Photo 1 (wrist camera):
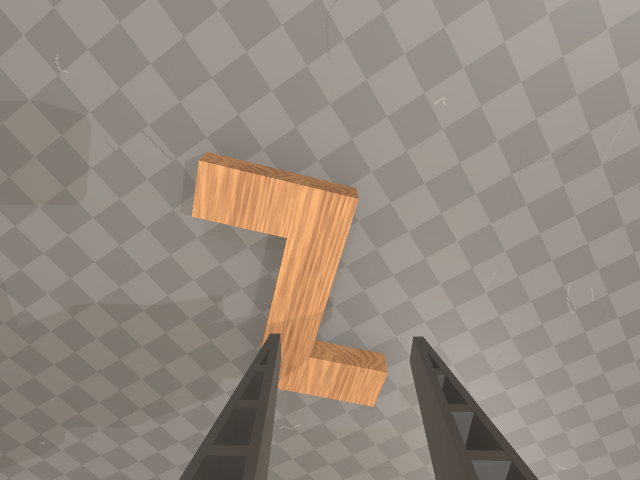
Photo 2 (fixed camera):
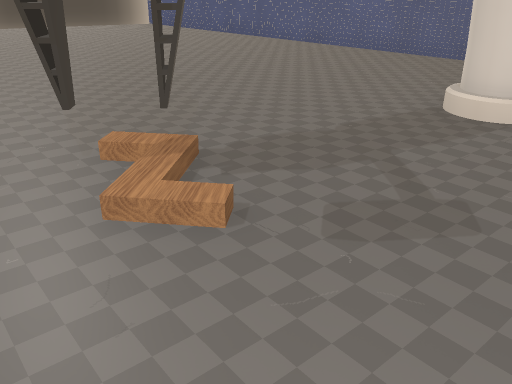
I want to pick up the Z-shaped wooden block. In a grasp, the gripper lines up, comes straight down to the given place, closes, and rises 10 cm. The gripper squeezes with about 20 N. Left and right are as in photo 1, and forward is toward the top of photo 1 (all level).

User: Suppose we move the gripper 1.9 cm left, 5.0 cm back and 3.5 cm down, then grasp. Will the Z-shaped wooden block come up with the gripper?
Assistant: No.

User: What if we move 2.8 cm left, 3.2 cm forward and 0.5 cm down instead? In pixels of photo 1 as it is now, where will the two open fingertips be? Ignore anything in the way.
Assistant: (194, 260) and (334, 263)

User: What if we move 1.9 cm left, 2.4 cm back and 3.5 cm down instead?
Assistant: (249, 336) and (350, 338)

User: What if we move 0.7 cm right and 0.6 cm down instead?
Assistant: (302, 336) and (428, 338)

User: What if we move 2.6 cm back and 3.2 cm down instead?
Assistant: (289, 342) and (391, 344)
